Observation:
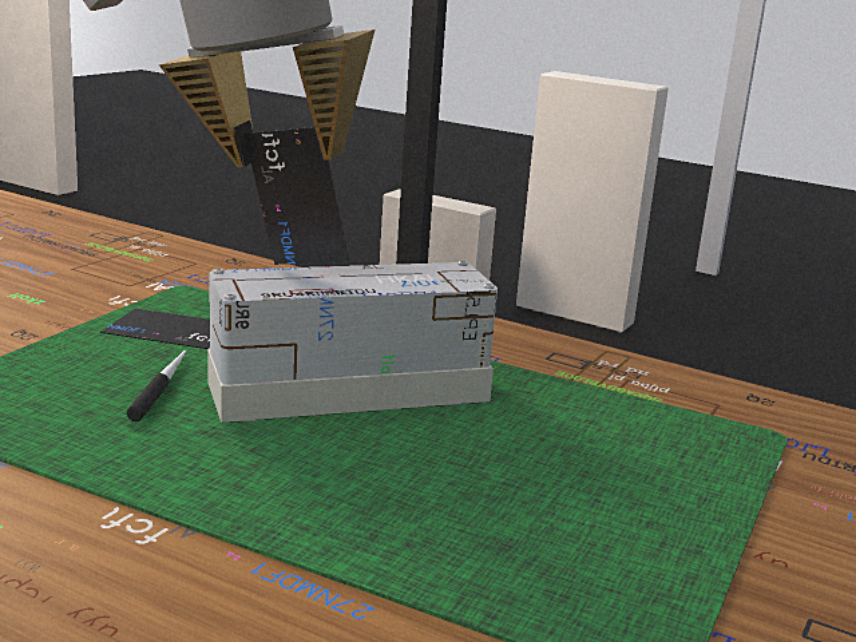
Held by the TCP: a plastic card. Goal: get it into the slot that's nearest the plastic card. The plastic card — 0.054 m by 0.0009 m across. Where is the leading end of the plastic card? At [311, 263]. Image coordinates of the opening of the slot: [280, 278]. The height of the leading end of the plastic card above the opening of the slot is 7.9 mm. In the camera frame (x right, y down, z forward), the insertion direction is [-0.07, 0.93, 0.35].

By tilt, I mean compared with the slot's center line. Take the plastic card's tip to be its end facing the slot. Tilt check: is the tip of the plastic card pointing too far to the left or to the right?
right

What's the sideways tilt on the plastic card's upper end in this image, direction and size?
Left, 14°

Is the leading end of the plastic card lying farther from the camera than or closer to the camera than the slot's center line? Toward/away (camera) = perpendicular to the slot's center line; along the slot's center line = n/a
farther

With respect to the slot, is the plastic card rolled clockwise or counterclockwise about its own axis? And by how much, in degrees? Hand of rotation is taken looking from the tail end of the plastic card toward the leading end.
40 degrees clockwise
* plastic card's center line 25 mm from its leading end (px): [303, 225]
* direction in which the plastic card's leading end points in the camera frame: [0.17, 0.92, 0.36]
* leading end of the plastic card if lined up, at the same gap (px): [280, 266]
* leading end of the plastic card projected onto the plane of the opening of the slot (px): [311, 274]
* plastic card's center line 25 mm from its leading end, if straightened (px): [312, 225]
